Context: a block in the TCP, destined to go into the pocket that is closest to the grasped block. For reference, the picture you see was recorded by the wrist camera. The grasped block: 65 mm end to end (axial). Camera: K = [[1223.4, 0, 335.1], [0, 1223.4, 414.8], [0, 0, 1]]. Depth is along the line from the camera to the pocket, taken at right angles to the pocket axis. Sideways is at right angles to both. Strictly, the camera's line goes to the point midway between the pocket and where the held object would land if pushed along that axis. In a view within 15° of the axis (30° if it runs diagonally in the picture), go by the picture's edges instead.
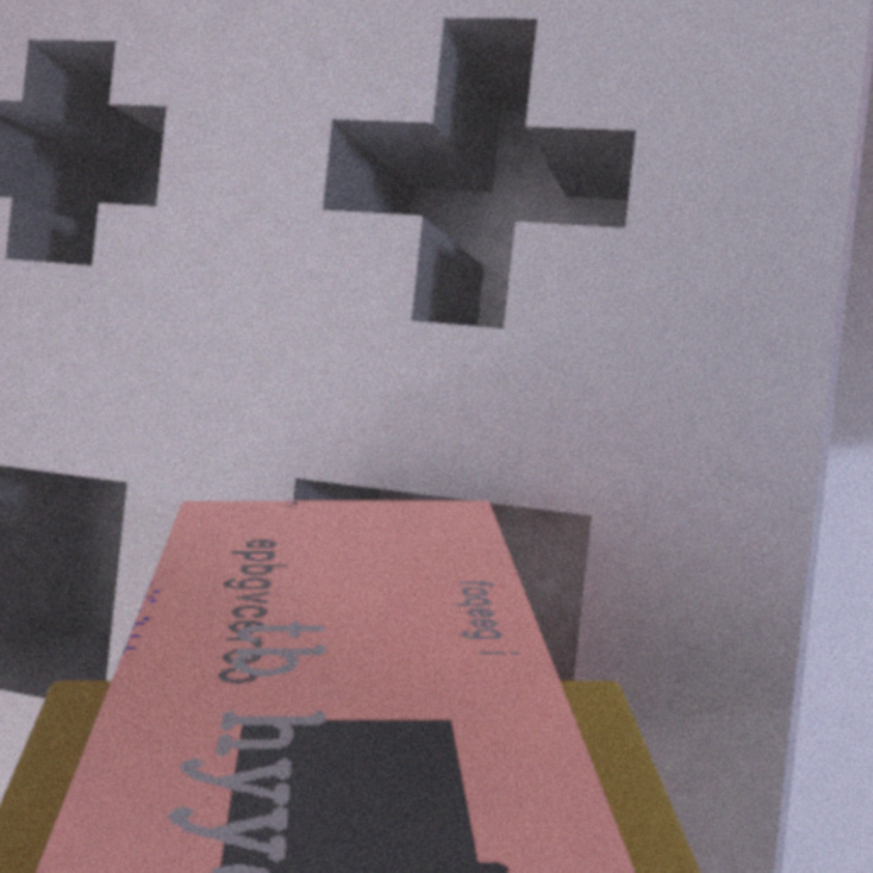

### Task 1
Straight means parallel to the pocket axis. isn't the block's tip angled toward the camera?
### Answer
no

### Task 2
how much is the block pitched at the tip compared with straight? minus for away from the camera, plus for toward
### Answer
-6°

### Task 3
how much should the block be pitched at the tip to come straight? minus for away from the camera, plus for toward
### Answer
+6°

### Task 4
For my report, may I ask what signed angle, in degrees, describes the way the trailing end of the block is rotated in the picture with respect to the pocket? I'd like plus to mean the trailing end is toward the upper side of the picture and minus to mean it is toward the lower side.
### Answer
-22°

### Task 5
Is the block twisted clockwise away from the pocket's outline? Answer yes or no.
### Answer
No

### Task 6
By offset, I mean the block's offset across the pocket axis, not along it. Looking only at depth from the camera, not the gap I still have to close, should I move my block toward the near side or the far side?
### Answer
Toward the near side.

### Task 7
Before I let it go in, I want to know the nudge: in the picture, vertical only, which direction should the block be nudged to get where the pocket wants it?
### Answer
Down
